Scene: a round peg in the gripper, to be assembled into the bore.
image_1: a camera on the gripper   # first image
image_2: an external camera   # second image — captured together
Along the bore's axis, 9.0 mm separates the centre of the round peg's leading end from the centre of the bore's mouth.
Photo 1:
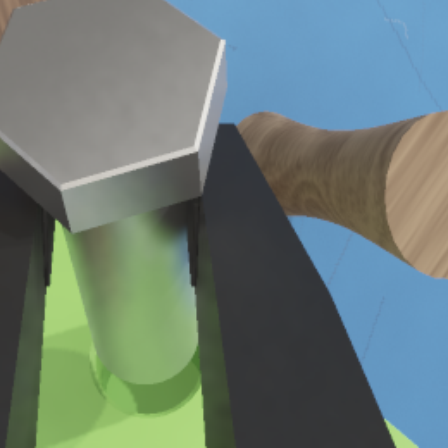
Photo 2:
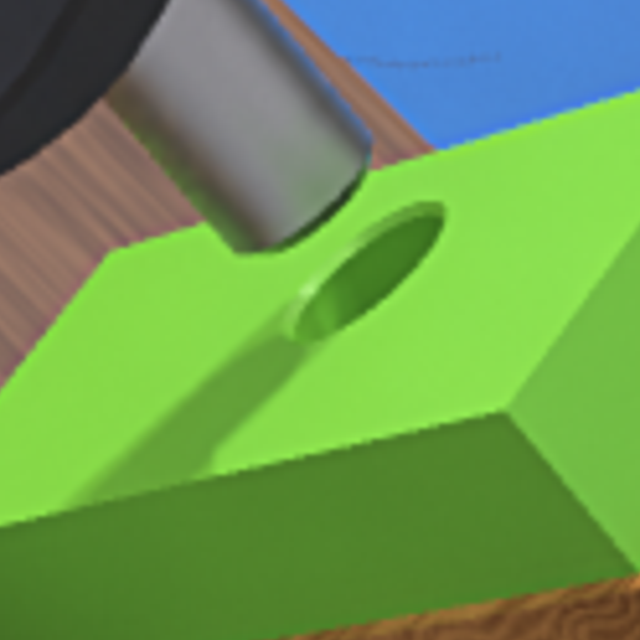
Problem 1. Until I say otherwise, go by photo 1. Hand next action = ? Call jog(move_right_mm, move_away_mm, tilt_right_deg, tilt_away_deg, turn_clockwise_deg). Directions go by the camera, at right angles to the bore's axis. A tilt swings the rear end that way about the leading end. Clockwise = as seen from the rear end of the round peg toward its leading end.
jog(-0.4, -0.1, 0, 0, 0)
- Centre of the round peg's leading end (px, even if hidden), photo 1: (146, 335)
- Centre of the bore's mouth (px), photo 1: (148, 356)
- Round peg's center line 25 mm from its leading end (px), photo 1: (134, 268)
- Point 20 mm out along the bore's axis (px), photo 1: (139, 308)
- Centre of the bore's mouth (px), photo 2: (362, 272)
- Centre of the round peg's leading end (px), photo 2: (312, 206)
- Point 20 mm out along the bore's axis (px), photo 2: (244, 129)
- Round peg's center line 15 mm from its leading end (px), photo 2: (222, 97)
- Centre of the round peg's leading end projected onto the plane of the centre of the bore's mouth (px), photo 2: (365, 270)
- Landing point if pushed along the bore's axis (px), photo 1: (150, 355)
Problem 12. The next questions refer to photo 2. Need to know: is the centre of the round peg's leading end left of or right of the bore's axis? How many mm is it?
0.4 mm right
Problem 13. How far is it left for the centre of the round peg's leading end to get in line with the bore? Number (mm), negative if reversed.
0.4
